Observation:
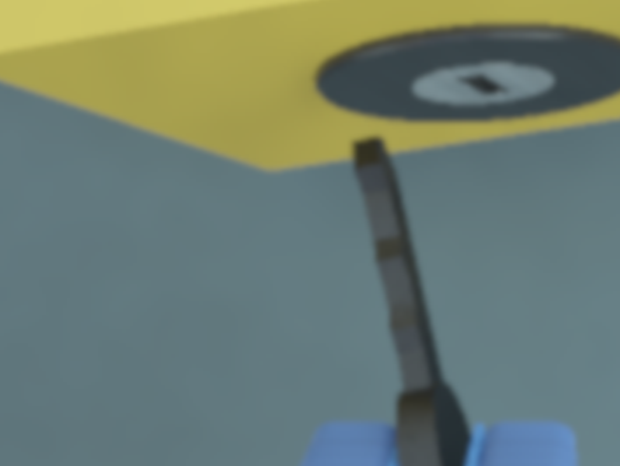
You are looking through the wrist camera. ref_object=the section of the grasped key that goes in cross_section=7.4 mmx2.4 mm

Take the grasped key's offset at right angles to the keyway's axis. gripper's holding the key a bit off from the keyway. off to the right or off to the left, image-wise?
to the left

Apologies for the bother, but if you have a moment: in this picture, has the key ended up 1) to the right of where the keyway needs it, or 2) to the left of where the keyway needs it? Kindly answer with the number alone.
2

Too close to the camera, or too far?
Too close.

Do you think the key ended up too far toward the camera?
Yes

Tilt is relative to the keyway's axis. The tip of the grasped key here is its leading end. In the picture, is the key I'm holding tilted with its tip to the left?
Yes

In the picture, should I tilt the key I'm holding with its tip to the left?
No
